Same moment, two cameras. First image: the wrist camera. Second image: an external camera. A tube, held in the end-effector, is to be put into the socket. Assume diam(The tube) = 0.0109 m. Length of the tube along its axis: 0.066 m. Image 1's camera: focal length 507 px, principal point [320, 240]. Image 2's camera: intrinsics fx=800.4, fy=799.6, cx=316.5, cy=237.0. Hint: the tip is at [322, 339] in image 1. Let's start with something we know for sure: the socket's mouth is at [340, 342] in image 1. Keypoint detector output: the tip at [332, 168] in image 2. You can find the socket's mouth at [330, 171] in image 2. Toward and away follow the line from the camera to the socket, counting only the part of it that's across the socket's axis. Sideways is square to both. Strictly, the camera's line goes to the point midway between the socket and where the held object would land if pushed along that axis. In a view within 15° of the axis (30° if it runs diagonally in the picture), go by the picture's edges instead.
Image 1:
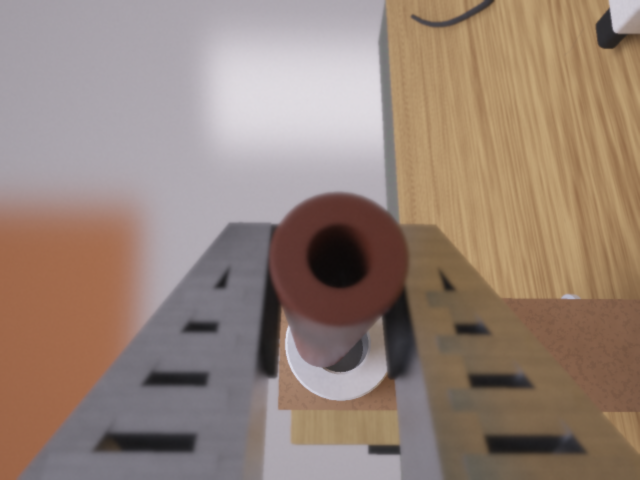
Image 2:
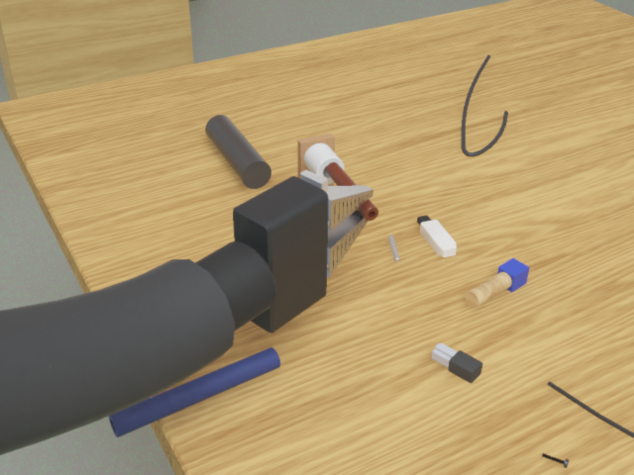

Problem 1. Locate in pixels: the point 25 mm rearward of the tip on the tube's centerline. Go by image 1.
[325, 323]
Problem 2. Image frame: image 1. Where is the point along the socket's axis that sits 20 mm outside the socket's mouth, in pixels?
[346, 331]
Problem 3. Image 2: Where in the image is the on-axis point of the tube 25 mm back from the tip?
[346, 185]
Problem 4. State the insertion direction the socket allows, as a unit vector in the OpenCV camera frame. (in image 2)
[-0.39, -0.54, 0.75]
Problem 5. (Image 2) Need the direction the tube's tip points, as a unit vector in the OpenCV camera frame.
[-0.39, -0.54, 0.75]
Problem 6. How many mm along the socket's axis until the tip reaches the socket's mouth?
3 mm
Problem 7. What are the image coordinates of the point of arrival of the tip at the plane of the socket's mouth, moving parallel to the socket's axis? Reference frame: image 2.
[331, 166]
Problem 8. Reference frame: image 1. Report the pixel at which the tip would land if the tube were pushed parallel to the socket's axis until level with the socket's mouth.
[321, 341]
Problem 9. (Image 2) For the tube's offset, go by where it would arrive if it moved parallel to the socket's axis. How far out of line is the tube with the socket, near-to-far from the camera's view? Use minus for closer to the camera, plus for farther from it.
-3 mm
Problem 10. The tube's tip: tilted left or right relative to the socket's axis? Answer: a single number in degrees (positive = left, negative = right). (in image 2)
0
